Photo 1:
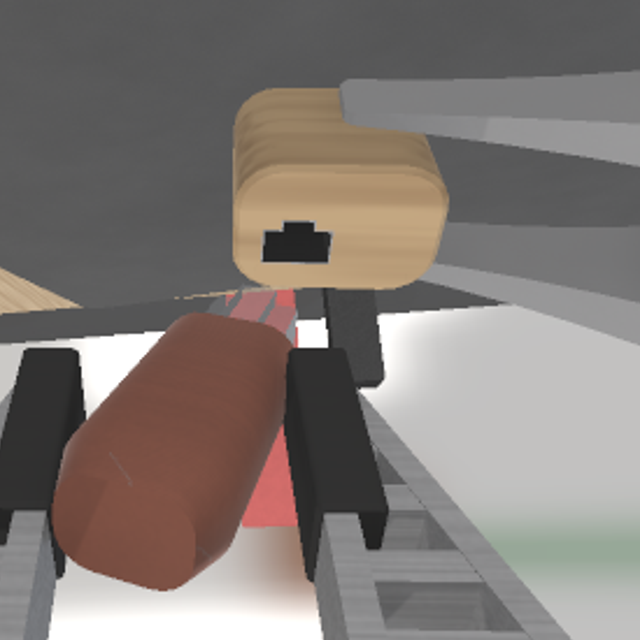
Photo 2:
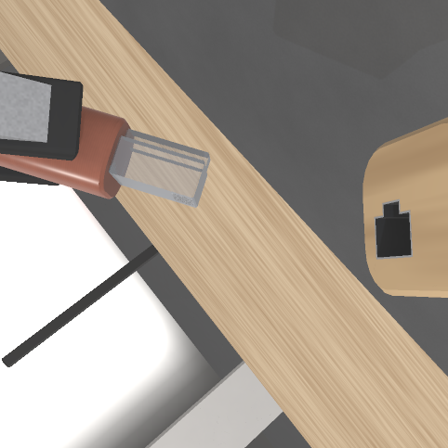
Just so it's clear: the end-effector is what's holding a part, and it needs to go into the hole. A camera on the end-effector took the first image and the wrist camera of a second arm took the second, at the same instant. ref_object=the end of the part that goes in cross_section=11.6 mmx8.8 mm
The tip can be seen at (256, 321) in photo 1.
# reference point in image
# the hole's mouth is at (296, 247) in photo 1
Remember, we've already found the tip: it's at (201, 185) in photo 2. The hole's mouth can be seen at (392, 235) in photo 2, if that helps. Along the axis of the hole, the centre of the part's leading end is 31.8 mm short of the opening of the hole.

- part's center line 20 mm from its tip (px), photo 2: (92, 152)
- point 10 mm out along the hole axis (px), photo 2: (339, 236)
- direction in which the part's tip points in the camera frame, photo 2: [0.95, 0.29, -0.05]
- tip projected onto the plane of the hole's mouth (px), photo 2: (367, 186)
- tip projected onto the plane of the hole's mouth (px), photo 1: (252, 202)
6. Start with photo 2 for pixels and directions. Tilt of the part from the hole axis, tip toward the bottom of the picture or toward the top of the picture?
down
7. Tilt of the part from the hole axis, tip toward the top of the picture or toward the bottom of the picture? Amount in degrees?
down, 17 degrees
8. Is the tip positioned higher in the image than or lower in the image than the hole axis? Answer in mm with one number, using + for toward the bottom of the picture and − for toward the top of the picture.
-8.8
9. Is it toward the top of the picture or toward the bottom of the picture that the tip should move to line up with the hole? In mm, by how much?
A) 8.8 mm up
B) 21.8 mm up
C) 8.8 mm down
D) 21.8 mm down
C
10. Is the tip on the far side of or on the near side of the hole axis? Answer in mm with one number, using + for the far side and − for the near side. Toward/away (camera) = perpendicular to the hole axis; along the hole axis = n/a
9.5
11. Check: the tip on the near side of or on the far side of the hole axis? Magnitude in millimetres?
far side, 9.5 mm
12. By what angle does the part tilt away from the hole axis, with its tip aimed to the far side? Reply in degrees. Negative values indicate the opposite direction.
-18
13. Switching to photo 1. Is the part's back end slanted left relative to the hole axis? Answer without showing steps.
yes
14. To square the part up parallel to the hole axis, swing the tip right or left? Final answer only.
left
